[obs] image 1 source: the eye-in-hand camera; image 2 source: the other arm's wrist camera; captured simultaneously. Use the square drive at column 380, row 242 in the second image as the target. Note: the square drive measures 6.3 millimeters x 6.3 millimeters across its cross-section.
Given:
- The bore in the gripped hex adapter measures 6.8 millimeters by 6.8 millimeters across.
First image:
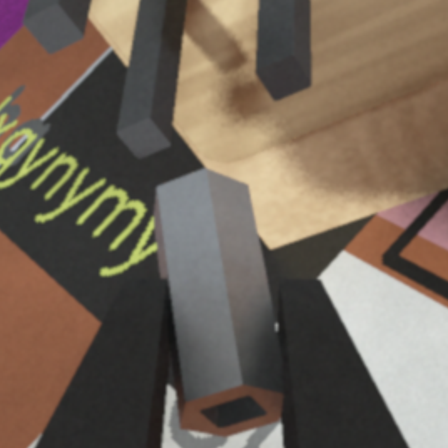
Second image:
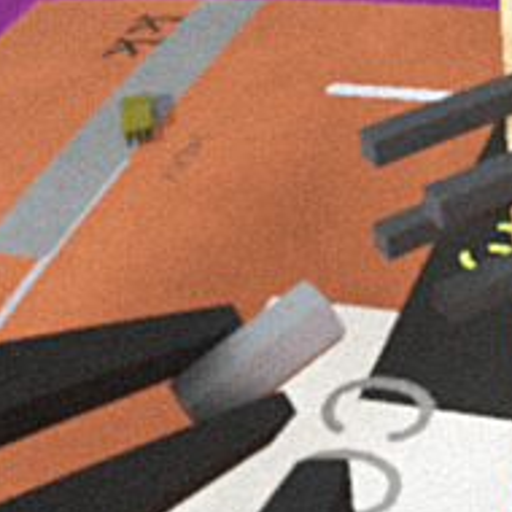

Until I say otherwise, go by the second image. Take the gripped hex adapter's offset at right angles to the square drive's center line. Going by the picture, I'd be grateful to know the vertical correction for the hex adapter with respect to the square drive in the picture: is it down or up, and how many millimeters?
Up, 8 mm

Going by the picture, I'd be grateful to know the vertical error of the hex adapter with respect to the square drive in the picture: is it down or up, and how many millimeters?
Down, 8 mm

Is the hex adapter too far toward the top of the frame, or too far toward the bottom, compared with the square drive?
Too far toward the bottom

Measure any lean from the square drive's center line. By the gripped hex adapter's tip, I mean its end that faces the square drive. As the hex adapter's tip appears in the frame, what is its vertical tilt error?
Tip tilted up

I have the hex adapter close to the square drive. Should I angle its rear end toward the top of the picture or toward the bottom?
Top

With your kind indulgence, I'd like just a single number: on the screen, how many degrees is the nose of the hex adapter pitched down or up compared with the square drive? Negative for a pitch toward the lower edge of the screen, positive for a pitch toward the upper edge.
+12.3°

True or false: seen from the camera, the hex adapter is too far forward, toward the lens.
True

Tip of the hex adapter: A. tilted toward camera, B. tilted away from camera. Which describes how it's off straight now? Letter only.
A

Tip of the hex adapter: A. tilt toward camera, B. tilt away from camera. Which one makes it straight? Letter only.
B
